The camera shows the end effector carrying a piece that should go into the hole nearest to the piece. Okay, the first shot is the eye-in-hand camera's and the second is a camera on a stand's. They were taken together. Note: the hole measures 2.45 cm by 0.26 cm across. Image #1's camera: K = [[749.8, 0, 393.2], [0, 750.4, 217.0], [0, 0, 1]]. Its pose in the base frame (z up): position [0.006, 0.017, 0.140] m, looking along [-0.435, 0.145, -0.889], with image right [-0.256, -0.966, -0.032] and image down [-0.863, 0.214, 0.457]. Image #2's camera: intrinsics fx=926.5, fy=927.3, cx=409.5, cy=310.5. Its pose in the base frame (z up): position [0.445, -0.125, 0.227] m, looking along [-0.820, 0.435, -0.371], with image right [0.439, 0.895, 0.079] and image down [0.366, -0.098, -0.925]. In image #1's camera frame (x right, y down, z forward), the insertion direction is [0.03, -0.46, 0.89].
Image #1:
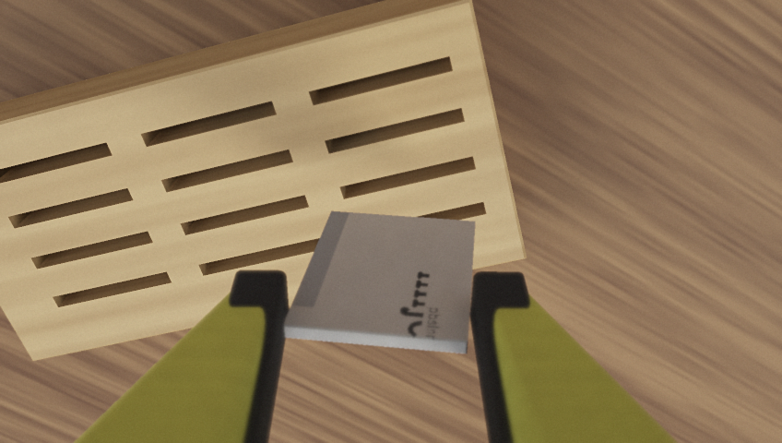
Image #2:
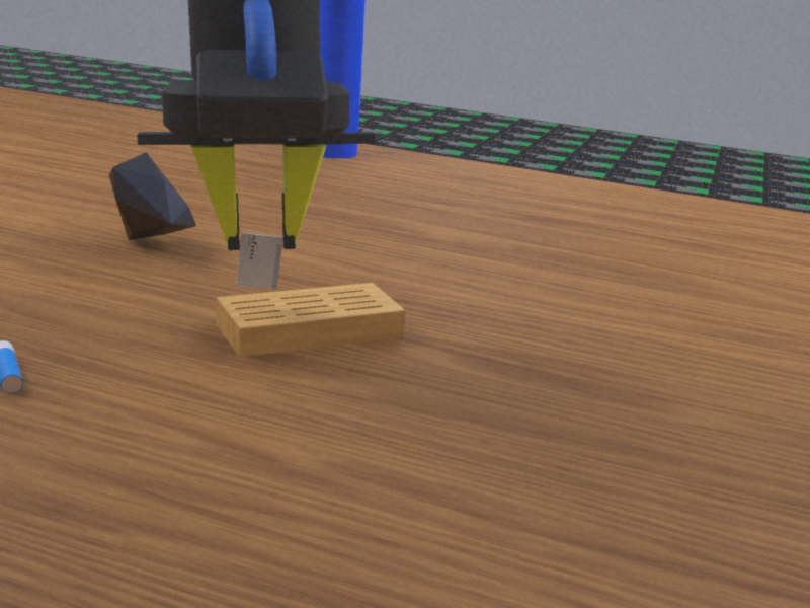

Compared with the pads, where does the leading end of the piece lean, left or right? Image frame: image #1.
right

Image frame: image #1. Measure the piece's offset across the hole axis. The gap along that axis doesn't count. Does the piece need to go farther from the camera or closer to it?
Closer to the camera, by 2.5 mm.

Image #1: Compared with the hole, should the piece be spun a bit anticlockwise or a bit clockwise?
anticlockwise

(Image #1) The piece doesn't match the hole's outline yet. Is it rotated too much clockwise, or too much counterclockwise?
It's rotated too much clockwise.

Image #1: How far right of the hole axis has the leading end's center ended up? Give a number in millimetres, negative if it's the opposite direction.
-0.4

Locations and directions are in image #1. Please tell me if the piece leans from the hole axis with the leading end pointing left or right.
right

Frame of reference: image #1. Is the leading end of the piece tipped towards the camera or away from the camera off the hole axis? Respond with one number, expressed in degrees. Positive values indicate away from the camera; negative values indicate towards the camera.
-2

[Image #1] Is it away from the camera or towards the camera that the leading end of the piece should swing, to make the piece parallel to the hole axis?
away
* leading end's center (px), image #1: (402, 221)
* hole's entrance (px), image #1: (407, 178)
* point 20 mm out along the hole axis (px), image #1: (405, 231)
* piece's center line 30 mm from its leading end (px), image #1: (376, 330)
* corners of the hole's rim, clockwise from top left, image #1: (339, 186), (472, 156), (475, 169), (343, 199)
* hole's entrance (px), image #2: (255, 306)
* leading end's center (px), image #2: (256, 286)
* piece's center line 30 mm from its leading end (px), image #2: (262, 238)
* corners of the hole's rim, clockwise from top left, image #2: (234, 308), (274, 304), (275, 305), (235, 309)
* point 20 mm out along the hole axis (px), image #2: (255, 275)
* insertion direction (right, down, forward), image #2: [-0.08, 0.93, 0.37]
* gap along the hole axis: 11.8 mm
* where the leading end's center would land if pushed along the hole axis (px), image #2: (256, 305)
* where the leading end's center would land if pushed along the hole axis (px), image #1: (404, 190)

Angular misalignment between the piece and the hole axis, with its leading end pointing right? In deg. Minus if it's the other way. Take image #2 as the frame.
-5
